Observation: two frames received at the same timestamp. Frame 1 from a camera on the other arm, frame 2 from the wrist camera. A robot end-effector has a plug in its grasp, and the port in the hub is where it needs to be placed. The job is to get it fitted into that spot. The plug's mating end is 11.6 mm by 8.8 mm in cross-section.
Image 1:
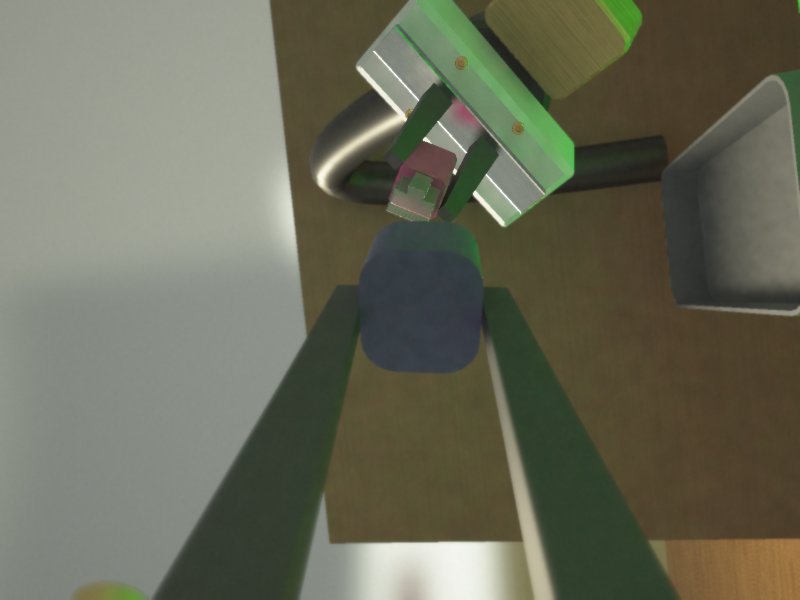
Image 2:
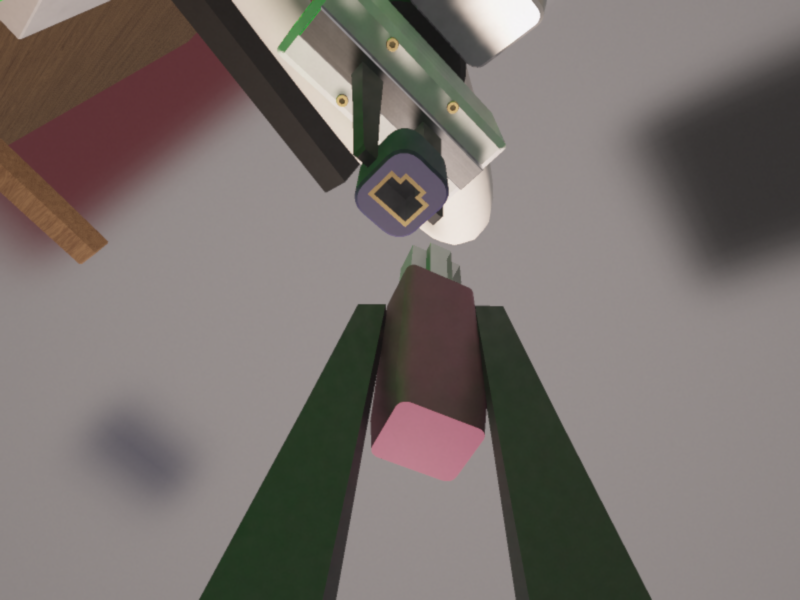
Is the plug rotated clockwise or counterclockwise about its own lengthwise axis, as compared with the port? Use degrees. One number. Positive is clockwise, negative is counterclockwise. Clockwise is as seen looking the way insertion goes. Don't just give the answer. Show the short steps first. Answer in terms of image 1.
Across its tip, its midline runs from (389, 199) to (430, 216)
Matched to the port, that would run from (388, 206) to (432, 208)
So it's rolled about 20° counterclockwise
=> -20

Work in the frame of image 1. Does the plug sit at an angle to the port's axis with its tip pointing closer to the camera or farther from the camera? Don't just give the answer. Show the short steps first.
Tip at (410, 207)
50 mm back along its center line: (432, 165)
If it were straight, that would be at (419, 170)
The difference has a component of 6.8 px closer to the camera
At about 2.94 px/mm, that's 6.8 / 2.94 = 2.3 mm
Its rear end leans asin(2.3 / 50) = 3° that way, so its tip points farther from the camera
=> Farther

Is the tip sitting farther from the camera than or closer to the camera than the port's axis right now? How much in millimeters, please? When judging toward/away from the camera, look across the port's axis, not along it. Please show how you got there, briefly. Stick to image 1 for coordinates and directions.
Image 1: tip at (410, 207), port at (423, 281)
Image 2: tip at (430, 266), port at (398, 199)
Let g be the gap along the axis, d the offset away from image 1's camera, and s the offset to the right in image 1
s ≈ -6.0 mm
In image 1 it looks 18.9 mm out along the axis: 0.38 g - 0.92 d - 0.06 s = 18.9
In image 2 it looks 14.5 mm out along the axis: 0.42 g + 0.76 d - 0.49 s = 14.5
Solving: g = 36.6 mm, d = -5.0 mm
=> 5.0 mm closer

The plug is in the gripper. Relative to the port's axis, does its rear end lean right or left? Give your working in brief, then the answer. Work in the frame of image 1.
Tip at (410, 207)
50 mm back along its center line: (432, 165)
If it were straight, that would be at (419, 170)
The difference has a component of 11.6 px right
At about 2.91 px/mm, that's 11.6 / 2.91 = 4.0 mm
Its rear end leans asin(4.0 / 50) = 5° that way, so its tip points left
=> Right
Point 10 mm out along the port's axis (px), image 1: (425, 264)
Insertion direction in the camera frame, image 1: [-0.07, 0.41, -0.91]
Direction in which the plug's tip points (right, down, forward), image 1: [-0.16, 0.44, -0.88]
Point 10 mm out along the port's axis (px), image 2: (397, 215)
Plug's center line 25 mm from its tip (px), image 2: (429, 326)
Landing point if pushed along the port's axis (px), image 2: (426, 198)
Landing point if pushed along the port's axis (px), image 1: (398, 254)
